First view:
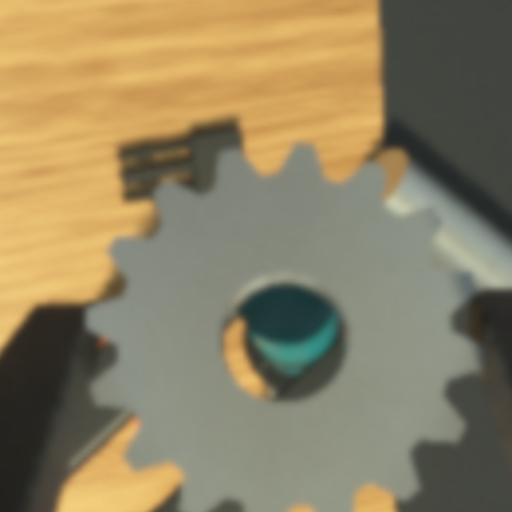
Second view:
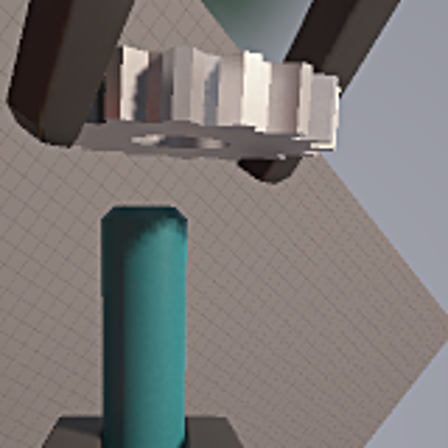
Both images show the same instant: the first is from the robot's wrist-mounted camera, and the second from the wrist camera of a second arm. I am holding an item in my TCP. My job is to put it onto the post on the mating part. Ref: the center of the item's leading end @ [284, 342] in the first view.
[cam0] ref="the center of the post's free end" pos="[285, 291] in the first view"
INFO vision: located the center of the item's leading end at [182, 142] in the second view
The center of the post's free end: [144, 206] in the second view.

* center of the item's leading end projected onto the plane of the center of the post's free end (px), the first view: [287, 348]
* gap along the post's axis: 0.0079 m
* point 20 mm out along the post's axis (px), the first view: [278, 265]
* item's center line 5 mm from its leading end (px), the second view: [184, 102]
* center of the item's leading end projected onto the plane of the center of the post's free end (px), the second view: [181, 205]
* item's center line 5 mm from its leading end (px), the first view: [284, 339]
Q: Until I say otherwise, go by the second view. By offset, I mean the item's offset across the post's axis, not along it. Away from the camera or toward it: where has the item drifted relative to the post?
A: Toward it
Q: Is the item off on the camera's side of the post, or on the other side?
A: the camera's side
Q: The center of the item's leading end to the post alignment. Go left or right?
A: left
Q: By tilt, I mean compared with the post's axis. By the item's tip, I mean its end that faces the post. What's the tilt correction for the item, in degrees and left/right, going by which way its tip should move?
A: 2° right
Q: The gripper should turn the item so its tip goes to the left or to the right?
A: So the tip goes to the right.
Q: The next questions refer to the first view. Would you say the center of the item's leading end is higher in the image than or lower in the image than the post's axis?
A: lower
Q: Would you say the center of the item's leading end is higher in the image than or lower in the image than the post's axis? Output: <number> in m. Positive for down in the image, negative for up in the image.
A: +0.0063
